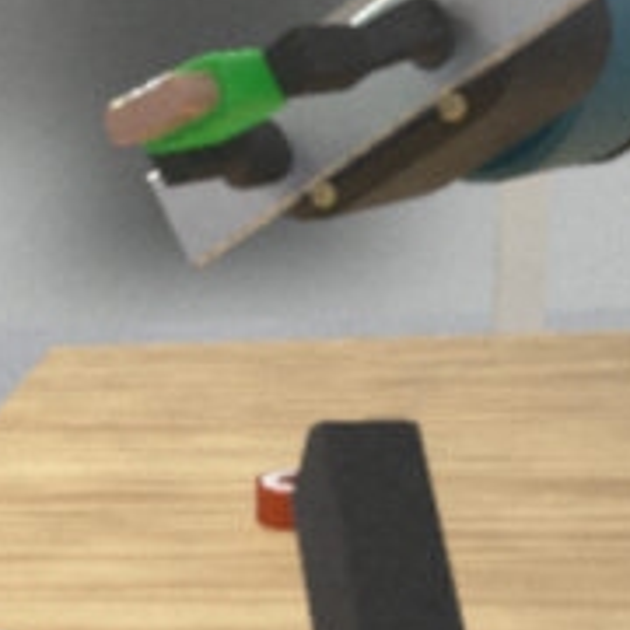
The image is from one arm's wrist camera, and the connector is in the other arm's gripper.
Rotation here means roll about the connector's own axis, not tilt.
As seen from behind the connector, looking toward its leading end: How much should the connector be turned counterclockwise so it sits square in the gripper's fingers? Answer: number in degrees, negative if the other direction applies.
-10
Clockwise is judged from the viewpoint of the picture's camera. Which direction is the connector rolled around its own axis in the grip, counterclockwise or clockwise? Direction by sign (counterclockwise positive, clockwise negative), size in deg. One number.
-10
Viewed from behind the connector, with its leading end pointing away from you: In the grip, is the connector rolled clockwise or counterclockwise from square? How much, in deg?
counterclockwise, 10°
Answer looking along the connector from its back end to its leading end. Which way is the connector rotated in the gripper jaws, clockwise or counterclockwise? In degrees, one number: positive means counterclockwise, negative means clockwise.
+10
